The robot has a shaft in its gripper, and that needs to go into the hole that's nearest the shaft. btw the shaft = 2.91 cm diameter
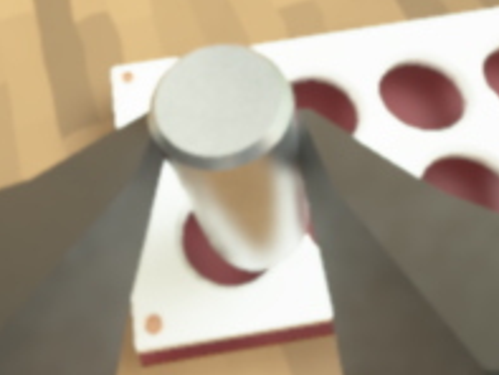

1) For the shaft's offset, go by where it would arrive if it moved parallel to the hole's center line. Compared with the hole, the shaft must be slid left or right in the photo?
Left

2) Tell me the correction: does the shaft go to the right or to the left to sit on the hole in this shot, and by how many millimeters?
To the left, 7 millimeters

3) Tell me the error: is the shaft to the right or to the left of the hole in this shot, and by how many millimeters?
To the right, 7 millimeters

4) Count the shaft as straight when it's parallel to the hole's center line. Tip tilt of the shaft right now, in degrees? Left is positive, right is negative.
-9°

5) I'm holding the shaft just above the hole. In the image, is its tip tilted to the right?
Yes

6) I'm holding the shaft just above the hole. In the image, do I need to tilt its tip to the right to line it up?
No
